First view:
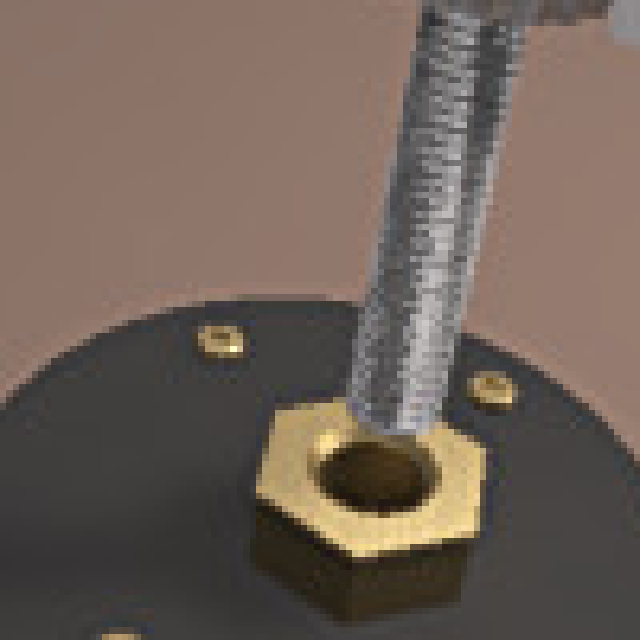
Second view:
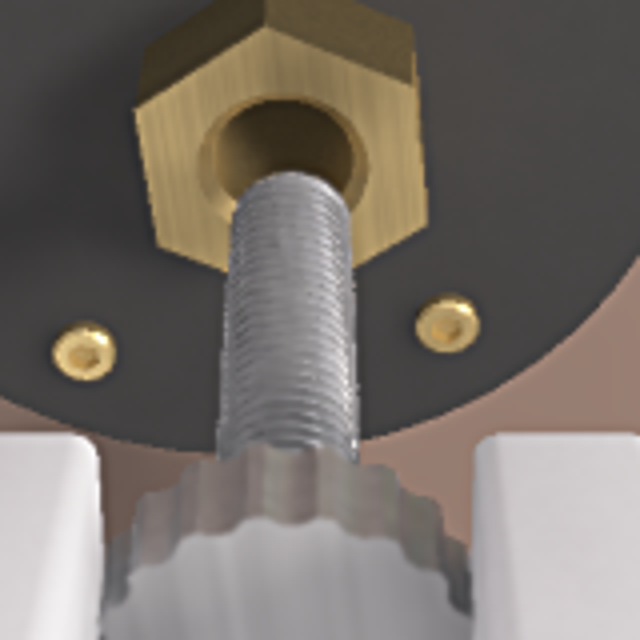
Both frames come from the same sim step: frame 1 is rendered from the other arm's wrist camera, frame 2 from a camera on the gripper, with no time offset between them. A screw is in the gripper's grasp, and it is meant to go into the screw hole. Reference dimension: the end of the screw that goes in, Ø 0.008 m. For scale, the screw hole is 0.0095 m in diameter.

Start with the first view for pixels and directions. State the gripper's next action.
Tilt the screw's tail end 3.6° closer to the camera, pivoting on its tip. Move the screw 0.0006 m left. Then guide it straight in.
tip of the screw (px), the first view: (391,411)
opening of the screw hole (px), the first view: (373,469)
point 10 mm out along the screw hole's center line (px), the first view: (389,379)
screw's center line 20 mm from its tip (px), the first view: (435,203)
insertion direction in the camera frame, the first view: [-0.08, 0.66, 0.74]
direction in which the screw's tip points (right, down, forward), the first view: [-0.12, 0.70, 0.70]
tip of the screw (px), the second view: (290,223)
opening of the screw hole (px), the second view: (283,168)
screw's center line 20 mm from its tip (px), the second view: (288,390)
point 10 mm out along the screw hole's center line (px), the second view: (279,250)
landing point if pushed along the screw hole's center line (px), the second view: (292,169)
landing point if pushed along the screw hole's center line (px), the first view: (380,471)
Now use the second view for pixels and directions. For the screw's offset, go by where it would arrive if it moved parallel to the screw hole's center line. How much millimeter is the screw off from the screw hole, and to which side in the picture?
0.6 mm to the right
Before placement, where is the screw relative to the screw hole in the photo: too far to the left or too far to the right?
It's too far to the right.
